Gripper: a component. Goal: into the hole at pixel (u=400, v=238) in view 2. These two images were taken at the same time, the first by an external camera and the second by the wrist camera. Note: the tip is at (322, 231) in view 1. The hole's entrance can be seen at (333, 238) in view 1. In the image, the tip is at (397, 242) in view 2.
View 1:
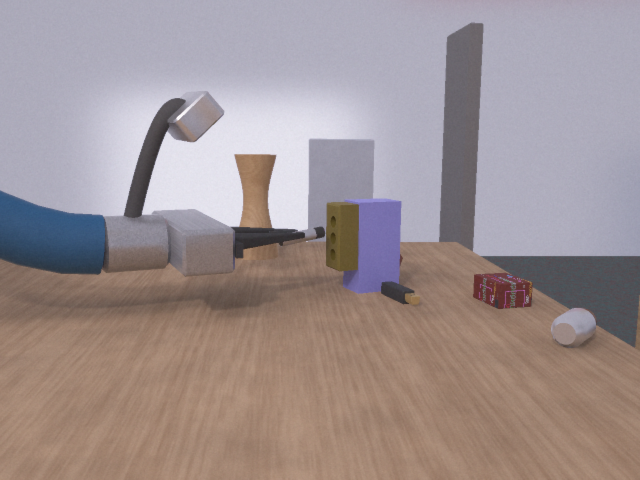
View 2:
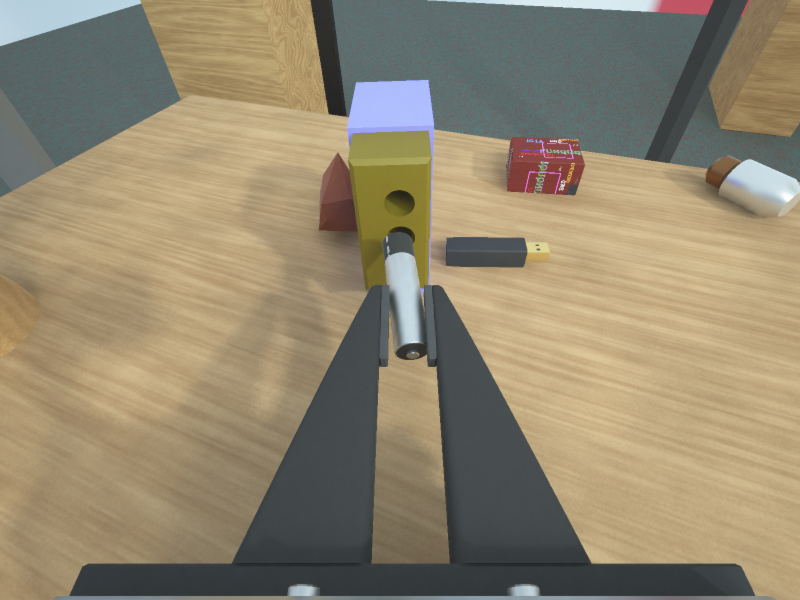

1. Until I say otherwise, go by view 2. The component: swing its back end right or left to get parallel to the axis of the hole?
Left
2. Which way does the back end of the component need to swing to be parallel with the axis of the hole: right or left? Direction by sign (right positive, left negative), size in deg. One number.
-6
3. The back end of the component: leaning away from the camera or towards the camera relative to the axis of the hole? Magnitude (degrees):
7° away
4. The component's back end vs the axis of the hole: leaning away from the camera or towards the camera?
Away
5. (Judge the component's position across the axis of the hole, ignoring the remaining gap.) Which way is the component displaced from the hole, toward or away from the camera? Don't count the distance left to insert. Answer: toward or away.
toward
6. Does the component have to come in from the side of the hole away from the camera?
No
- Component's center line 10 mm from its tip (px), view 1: (313, 233)
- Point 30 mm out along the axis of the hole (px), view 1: (303, 240)
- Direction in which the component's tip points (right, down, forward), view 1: [0.85, -0.19, 0.49]
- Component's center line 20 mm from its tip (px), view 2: (403, 286)
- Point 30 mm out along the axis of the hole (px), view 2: (400, 295)
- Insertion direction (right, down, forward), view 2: [0.00, -0.73, 0.68]
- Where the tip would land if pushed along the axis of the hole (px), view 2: (397, 224)
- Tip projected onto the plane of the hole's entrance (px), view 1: (332, 231)
